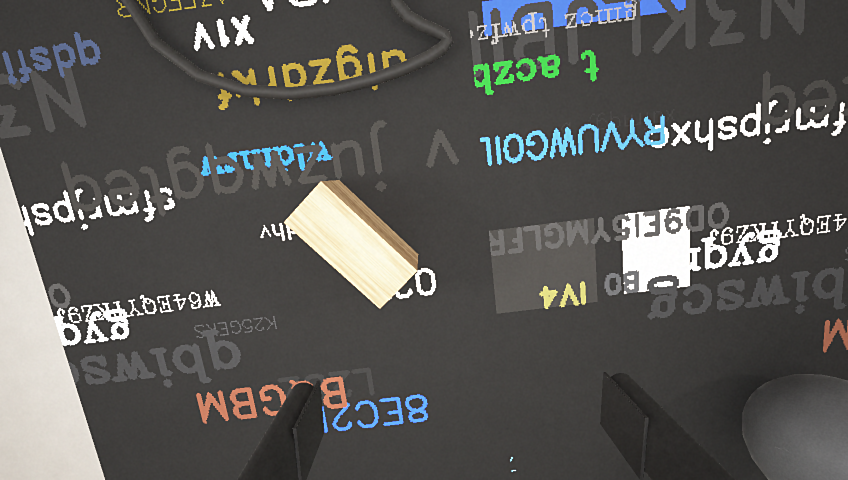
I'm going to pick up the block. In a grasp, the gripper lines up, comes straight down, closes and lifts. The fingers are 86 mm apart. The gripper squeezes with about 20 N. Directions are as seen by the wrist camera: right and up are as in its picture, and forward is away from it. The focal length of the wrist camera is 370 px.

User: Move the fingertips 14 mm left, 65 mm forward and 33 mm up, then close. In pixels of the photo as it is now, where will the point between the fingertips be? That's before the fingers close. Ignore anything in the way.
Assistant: (419, 274)

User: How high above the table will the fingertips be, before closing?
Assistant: 24 mm

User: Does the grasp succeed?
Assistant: No.

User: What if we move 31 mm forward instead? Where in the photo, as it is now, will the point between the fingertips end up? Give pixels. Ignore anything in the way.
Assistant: (453, 367)

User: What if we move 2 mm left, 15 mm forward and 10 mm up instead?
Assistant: (452, 354)

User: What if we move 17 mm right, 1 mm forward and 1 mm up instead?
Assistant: (516, 398)

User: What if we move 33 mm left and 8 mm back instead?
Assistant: (347, 415)

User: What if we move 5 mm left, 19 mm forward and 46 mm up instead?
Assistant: (443, 251)

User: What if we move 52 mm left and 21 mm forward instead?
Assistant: (312, 377)
